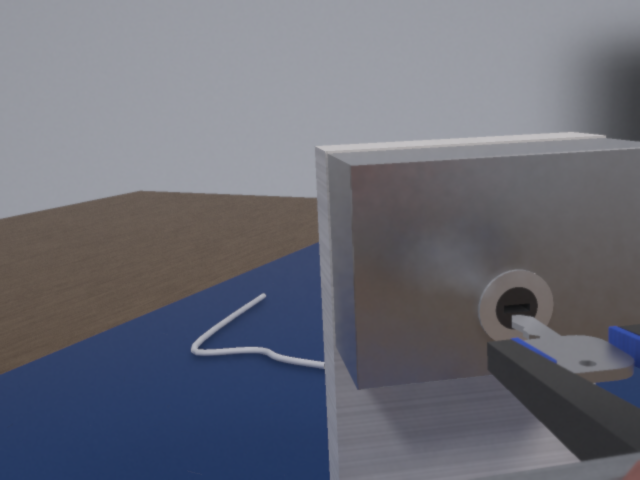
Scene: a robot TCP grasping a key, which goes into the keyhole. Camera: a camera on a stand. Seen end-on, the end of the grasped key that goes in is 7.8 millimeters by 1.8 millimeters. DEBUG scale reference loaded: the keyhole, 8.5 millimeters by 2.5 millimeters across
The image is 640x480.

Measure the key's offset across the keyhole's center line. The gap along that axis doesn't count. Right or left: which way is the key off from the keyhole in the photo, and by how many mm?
Left, 6.1 mm
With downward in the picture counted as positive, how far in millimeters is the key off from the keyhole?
-1.2 mm
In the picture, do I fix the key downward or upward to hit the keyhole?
Fix it downward in the picture.
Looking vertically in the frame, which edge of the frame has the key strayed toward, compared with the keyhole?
The top edge
